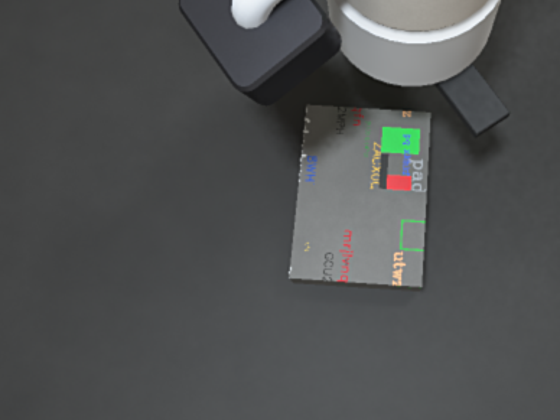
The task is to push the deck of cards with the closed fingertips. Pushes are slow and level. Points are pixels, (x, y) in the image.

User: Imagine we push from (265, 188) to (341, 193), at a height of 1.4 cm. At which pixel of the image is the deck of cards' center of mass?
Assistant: (362, 197)

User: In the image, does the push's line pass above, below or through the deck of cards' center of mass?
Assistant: Through it

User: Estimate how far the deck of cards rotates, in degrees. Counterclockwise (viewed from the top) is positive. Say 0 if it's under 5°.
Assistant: 0
